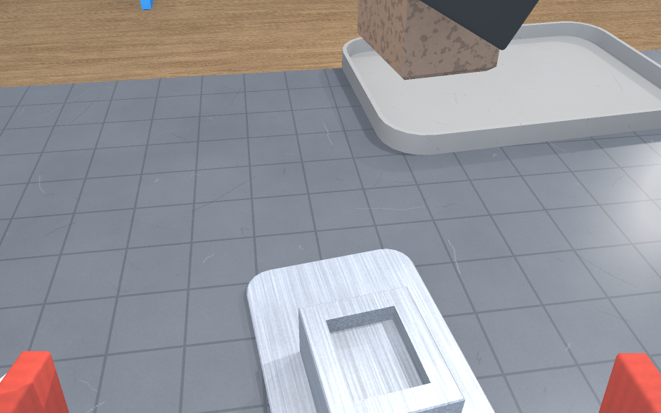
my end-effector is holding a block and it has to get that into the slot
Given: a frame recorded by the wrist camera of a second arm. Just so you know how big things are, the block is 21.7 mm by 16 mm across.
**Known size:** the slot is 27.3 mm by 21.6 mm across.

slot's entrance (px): (375, 350)
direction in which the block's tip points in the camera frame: [0.00, 0.82, 0.57]
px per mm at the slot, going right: 3.6
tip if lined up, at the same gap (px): (407, 41)
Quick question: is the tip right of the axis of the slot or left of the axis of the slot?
right
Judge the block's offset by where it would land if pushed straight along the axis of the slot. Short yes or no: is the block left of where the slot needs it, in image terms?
No
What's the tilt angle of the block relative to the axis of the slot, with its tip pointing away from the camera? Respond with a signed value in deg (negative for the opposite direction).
-4
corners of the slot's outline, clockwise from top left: (325, 320), (394, 305), (430, 382), (353, 402)
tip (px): (421, 54)
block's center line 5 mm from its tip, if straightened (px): (424, 25)
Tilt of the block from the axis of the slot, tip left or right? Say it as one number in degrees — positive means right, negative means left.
1
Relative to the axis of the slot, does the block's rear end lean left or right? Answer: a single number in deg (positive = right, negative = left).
-1
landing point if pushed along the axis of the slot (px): (382, 365)
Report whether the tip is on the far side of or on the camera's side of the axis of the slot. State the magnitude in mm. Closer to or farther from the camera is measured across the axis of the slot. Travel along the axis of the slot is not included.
camera's side, 4.8 mm
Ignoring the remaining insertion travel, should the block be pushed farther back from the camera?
Yes.
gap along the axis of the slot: 90.2 mm
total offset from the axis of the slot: 5.4 mm
